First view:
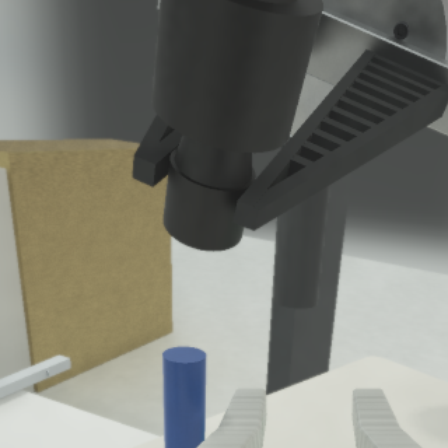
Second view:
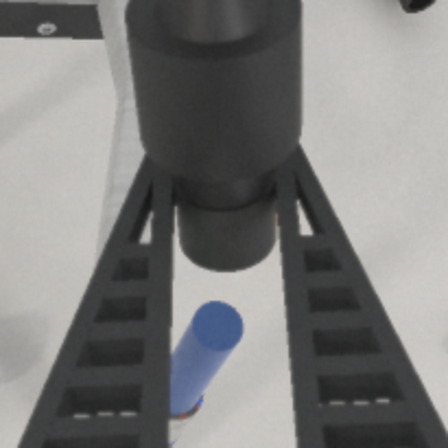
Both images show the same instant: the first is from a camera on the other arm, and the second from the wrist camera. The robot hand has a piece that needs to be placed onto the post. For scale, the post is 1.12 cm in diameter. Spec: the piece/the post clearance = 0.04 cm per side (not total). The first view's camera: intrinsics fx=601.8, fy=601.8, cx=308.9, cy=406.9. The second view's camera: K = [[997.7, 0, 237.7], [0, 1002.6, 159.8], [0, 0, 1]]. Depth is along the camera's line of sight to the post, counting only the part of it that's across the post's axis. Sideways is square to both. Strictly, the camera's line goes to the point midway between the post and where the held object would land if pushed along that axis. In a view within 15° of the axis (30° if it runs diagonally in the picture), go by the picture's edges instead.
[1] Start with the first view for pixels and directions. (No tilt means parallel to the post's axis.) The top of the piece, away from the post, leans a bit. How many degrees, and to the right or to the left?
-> 8° to the right
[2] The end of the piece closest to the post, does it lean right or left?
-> It leans left.
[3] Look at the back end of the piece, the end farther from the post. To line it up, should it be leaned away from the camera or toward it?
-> Away
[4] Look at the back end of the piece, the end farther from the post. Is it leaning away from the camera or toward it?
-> Toward it
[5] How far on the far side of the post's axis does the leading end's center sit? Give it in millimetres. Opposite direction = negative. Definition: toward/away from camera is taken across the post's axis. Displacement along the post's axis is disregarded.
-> -5.7
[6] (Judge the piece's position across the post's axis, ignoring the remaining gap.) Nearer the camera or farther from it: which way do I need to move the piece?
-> Farther from it.
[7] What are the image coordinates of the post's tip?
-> (184,354)
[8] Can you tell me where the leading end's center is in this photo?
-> (203,227)
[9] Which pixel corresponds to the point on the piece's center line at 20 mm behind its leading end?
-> (217,143)
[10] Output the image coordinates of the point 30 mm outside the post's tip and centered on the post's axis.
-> (184,236)
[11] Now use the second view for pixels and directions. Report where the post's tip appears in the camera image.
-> (218,325)
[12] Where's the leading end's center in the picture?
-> (227,237)
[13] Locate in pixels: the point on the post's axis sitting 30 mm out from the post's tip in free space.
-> (255,266)
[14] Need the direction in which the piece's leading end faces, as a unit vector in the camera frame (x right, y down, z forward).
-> [0.04, 0.75, 0.66]
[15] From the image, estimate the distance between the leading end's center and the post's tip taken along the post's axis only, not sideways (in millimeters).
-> 33.3
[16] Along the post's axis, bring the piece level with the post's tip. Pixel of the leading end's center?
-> (189,306)
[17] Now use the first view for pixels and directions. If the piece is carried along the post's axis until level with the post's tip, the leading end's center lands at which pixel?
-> (201,363)
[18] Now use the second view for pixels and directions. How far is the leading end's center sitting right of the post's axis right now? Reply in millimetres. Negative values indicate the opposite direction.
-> -7.1
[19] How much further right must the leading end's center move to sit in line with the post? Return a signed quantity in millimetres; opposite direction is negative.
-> 7.1
